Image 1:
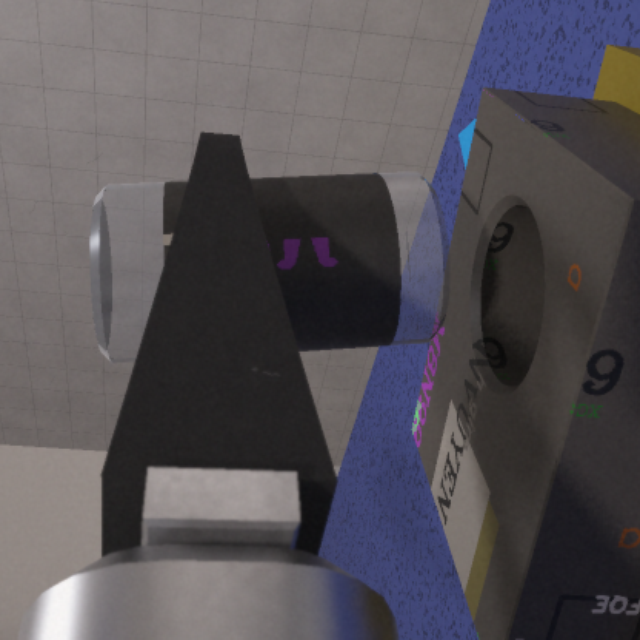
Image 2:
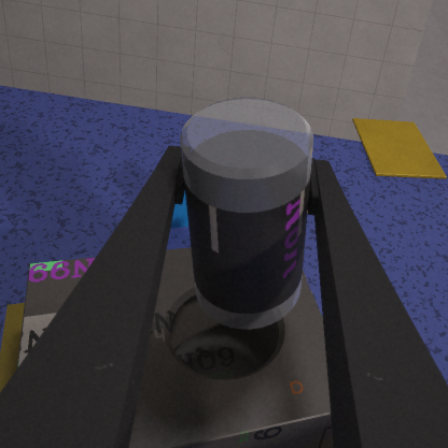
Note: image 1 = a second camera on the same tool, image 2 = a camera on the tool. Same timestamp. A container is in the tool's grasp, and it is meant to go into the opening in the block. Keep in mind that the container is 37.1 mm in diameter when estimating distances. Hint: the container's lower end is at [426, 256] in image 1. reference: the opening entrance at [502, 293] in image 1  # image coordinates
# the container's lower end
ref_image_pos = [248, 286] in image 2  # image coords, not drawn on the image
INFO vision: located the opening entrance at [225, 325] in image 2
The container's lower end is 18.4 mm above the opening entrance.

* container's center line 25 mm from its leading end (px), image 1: [313, 262]
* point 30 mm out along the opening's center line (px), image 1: [370, 282]
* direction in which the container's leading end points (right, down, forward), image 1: [0.99, -0.04, 0.10]
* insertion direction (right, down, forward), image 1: [0.99, 0.09, 0.09]
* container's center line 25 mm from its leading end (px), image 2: [248, 238]
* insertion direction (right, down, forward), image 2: [-0.16, 0.84, 0.52]
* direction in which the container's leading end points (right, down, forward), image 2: [-0.06, 0.79, 0.61]
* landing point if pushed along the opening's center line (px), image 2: [243, 320]
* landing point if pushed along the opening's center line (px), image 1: [508, 263]
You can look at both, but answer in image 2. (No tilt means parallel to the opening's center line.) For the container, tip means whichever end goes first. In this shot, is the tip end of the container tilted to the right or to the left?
It's tilted to the right.
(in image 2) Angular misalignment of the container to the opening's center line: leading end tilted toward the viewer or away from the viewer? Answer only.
away
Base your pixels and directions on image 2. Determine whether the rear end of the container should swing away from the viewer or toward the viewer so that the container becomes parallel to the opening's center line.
away
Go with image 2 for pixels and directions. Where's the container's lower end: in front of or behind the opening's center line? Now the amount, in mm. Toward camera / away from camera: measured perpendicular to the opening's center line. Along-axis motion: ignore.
3.1 mm behind
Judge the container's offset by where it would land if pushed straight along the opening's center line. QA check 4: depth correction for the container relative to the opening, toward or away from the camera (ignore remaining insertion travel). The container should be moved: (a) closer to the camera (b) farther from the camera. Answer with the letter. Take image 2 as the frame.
a
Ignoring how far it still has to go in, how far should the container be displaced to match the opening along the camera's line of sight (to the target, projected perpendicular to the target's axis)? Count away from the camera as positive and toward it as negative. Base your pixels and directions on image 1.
+1.9 mm
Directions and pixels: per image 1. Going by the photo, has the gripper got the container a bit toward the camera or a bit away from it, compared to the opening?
A bit toward the camera, 1.9 mm.
